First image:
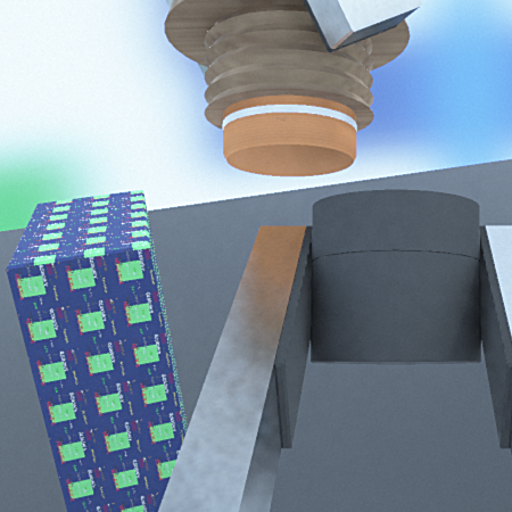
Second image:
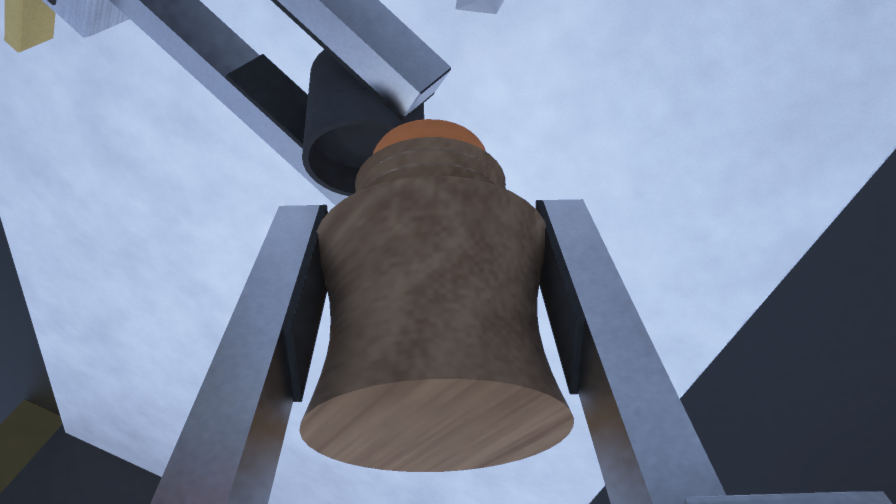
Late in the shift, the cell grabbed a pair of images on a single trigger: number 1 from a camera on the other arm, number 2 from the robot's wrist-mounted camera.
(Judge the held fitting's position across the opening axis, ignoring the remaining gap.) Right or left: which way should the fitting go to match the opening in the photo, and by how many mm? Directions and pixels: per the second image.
Left, 13.2 mm
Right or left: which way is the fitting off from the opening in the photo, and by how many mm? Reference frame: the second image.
Right, 13.2 mm
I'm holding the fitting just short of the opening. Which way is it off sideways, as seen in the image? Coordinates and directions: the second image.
Right.
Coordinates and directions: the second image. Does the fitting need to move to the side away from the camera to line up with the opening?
Yes
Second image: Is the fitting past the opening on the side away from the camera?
No
